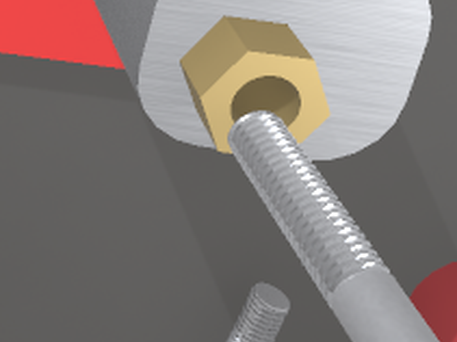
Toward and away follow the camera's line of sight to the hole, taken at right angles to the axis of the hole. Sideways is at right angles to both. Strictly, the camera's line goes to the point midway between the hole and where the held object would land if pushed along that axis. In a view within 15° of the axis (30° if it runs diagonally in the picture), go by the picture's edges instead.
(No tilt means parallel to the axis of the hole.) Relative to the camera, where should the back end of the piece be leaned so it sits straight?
Toward the camera
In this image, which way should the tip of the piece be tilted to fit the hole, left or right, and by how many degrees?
Right, 2 degrees
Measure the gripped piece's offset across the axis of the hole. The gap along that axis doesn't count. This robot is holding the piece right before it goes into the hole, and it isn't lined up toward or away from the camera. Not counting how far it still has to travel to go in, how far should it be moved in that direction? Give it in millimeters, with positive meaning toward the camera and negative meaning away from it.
+1 mm
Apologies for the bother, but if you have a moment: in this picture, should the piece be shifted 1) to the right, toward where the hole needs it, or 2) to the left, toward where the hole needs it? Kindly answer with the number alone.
1
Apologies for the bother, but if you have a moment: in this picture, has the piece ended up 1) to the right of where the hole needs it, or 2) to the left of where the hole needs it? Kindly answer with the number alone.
2
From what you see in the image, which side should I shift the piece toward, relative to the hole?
The right
